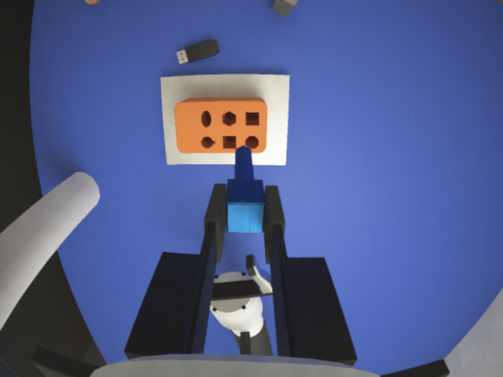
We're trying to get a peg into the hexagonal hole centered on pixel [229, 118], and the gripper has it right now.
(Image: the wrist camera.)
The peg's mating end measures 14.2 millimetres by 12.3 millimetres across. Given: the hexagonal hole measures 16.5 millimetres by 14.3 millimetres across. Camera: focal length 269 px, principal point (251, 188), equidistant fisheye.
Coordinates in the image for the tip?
(243, 153)

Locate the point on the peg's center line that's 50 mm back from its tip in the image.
(244, 187)

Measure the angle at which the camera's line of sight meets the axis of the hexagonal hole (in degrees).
11°

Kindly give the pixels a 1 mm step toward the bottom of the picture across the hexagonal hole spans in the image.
1.0

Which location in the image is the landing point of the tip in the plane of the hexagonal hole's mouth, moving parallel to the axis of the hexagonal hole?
(245, 132)

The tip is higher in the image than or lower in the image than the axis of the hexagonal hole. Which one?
lower

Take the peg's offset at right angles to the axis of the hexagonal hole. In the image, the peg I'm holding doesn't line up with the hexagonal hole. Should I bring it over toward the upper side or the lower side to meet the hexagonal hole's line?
upper

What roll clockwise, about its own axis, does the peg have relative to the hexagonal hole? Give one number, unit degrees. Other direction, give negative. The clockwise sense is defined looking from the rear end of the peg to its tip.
2

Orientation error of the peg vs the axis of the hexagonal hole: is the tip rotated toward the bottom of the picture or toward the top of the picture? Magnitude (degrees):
up, 7°

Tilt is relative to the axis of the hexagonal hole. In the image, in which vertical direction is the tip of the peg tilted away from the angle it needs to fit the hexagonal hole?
Up

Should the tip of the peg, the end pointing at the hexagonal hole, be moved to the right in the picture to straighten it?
Yes

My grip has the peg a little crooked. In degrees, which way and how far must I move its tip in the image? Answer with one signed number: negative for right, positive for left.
-2°
